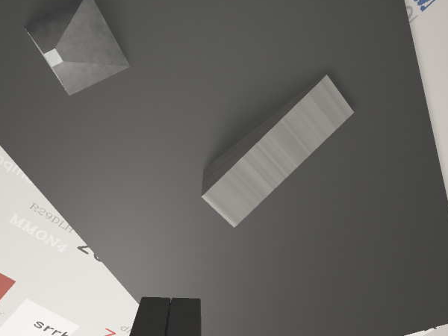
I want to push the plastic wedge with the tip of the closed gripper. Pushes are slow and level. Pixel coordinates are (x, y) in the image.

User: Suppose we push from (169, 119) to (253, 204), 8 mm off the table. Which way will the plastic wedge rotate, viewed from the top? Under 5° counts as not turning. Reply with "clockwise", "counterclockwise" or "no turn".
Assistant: counterclockwise
